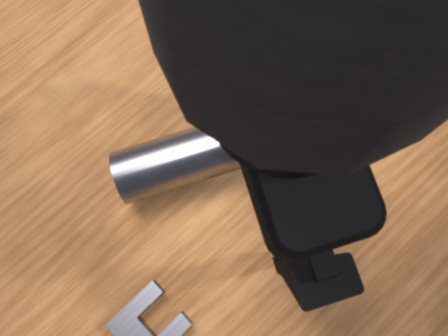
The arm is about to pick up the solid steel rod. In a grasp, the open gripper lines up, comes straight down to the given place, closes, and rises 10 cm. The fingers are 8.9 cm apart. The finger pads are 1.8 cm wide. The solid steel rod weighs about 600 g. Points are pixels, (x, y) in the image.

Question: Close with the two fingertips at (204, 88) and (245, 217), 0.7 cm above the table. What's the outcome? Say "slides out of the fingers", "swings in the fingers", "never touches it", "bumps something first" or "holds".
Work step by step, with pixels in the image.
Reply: Way in: clear.
The fingers overlap it by 2.6 cm from their tips.
Width at the pads: 3.2 cm
Once gripped, the pads press on it head-on.
Weight: about 600 g
Center of mass: (190, 156), 2.1 cm horizontally from the middle of where it's gripped
The pads can hold that.
Answer: holds
